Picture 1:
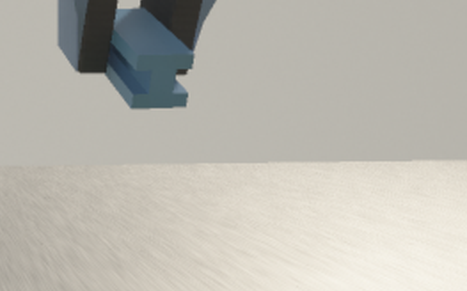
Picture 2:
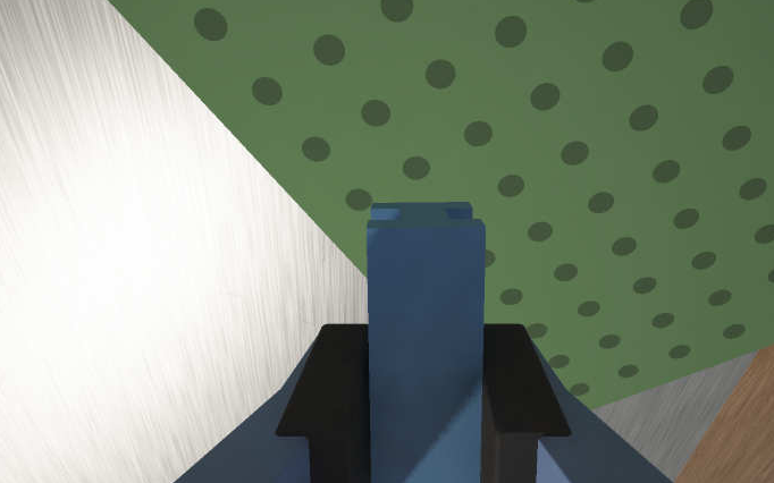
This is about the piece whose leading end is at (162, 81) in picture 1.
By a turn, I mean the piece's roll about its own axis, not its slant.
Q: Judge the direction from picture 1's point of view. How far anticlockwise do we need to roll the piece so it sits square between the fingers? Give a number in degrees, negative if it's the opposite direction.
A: -3

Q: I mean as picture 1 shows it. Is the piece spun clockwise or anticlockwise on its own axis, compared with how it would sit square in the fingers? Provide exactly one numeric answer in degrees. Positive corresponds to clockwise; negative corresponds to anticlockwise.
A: -3
